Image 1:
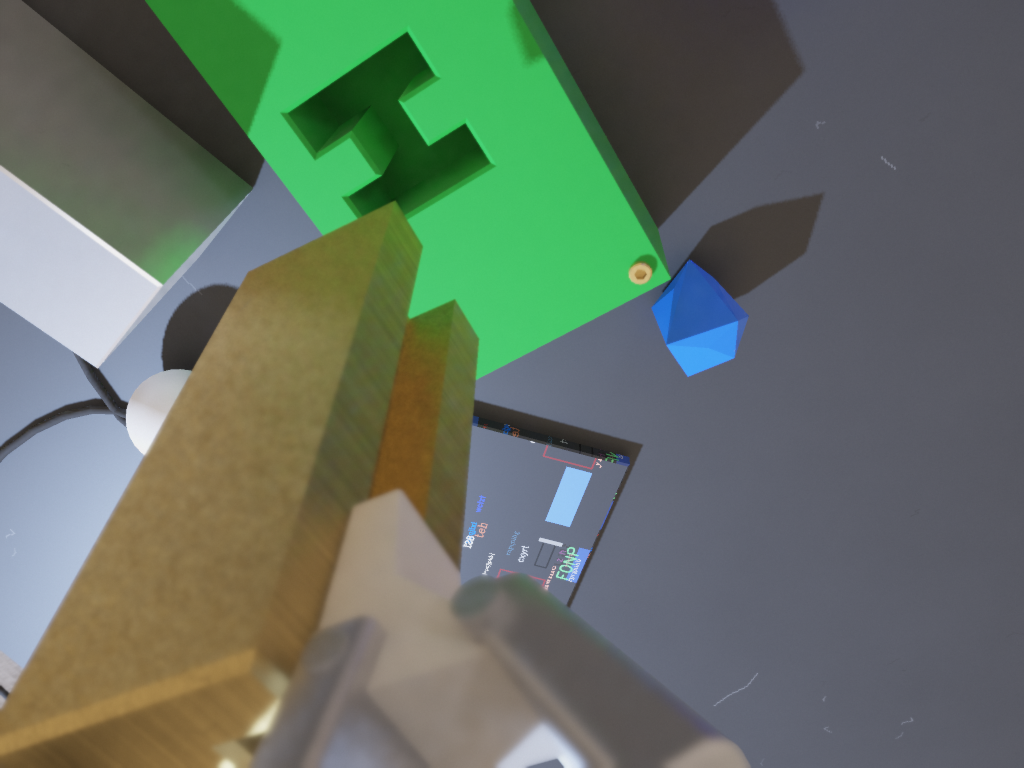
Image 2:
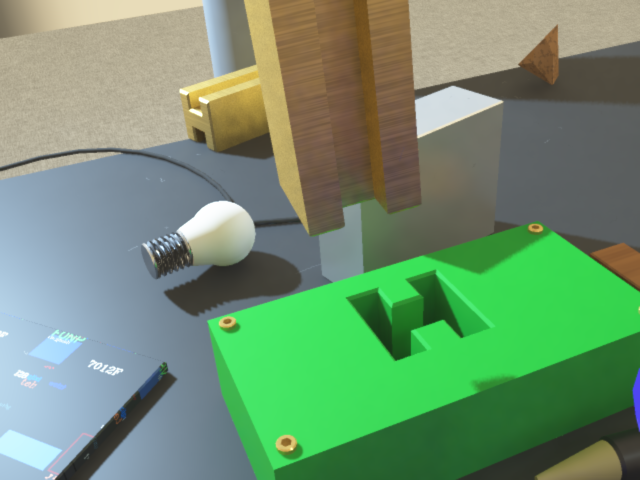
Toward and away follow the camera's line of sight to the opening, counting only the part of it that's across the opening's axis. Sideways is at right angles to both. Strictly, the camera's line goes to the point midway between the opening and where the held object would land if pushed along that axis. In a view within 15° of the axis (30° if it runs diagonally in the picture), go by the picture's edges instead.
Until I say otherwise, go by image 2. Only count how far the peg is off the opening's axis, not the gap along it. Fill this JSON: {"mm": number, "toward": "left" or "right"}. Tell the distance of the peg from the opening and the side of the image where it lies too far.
{"mm": 20.4, "toward": "left"}

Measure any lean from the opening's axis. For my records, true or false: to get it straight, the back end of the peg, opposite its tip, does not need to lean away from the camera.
False

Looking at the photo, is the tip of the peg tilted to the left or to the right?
To the right.

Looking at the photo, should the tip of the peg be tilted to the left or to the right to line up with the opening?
To the left.

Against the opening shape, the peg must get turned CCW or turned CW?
CCW

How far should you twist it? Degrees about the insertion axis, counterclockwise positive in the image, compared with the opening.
+5

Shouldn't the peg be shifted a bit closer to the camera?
Yes

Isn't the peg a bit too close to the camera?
No

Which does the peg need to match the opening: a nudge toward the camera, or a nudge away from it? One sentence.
It needs a nudge toward the camera.
